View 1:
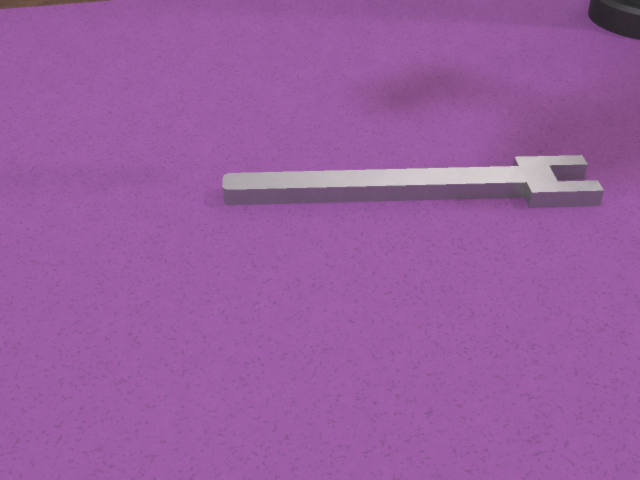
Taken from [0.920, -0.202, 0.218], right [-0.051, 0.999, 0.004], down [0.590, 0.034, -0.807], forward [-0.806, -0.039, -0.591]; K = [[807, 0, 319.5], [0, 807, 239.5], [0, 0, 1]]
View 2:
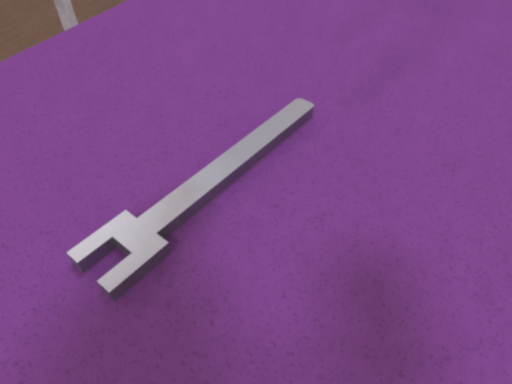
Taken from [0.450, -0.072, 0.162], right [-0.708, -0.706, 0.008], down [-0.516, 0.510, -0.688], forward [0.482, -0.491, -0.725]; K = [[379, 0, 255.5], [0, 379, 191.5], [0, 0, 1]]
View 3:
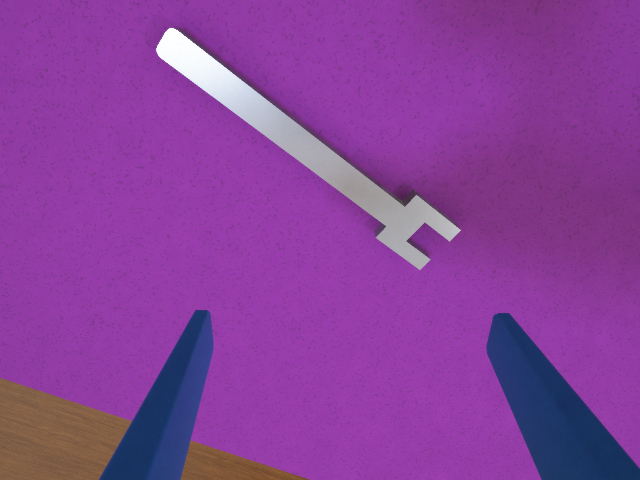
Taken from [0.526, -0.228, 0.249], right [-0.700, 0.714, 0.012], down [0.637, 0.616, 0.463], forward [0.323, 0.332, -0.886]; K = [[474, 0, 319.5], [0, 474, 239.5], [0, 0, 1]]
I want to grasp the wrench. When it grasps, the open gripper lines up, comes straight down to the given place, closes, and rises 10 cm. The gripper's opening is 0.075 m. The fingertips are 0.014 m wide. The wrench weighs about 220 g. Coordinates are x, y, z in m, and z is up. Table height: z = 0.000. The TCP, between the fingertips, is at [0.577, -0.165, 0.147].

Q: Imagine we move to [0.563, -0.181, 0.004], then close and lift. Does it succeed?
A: No.
